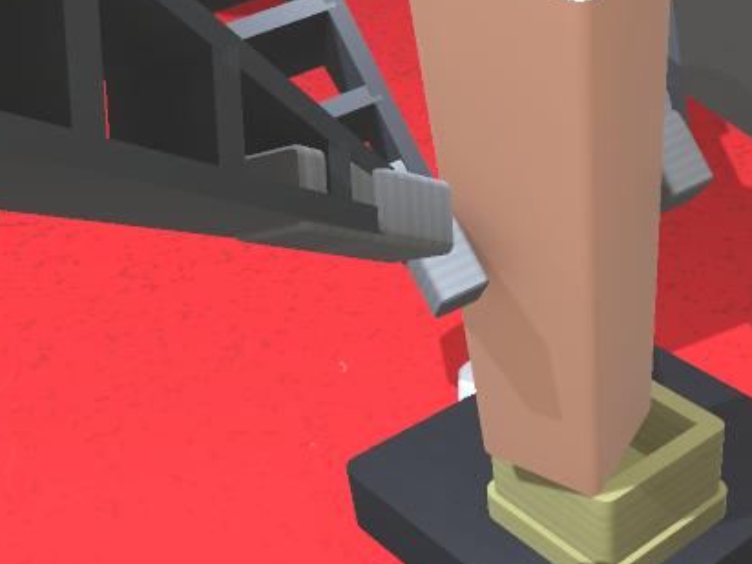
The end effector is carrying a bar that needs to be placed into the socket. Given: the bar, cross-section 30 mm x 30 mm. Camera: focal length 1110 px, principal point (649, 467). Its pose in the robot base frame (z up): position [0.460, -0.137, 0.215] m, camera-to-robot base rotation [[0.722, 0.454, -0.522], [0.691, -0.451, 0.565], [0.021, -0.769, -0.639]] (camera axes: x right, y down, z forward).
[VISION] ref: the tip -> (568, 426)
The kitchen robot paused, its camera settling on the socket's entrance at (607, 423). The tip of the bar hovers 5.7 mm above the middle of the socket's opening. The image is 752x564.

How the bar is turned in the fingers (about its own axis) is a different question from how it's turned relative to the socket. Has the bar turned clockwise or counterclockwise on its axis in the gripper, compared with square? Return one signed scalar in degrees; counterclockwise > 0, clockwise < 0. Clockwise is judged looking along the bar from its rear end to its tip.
+30
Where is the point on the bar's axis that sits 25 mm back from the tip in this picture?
(565, 359)
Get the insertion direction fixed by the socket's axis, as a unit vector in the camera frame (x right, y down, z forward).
[-0.02, 0.77, 0.64]
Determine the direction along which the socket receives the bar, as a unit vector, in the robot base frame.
[0.00, 0.00, -1.00]
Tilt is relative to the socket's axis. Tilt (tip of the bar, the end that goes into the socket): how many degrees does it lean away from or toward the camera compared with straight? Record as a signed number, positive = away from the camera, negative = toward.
17°
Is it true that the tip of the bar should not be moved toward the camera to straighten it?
No
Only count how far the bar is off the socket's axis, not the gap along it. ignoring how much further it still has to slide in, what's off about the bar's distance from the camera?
it's too close
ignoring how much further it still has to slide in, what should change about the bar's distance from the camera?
make it farther
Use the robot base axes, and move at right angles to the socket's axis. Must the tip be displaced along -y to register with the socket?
no
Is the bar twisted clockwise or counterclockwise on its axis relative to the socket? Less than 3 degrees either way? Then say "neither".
counterclockwise
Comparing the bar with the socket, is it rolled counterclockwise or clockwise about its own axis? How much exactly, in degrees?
counterclockwise, 19 degrees
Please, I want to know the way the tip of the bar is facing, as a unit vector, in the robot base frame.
[-0.21, 0.20, -0.96]
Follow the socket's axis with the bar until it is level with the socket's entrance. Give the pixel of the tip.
(569, 445)
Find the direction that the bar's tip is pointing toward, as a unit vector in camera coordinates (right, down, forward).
[-0.03, 0.55, 0.83]
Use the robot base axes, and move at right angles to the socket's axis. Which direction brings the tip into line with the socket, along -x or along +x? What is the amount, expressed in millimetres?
+x, 0.2 mm
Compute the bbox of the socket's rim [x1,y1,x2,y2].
[516, 371, 697, 482]
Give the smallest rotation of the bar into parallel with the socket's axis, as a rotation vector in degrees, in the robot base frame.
[-12, -12, 0]
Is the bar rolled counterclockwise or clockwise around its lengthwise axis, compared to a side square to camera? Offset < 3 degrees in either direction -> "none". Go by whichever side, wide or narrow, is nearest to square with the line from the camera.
clockwise
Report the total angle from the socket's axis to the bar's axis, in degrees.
17 degrees
